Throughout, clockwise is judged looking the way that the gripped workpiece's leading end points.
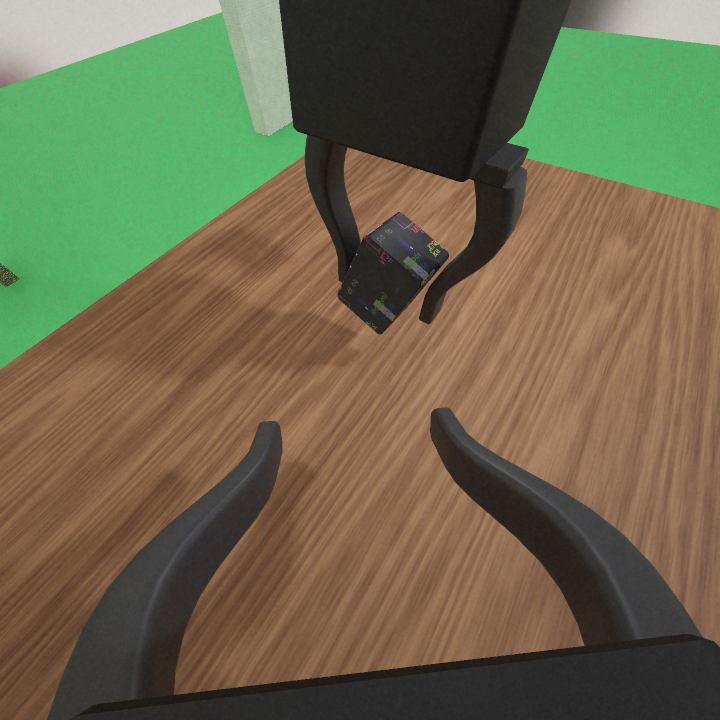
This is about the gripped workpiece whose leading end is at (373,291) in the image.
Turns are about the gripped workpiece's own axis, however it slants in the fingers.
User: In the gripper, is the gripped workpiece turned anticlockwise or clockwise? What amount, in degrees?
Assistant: anticlockwise, 19.7°
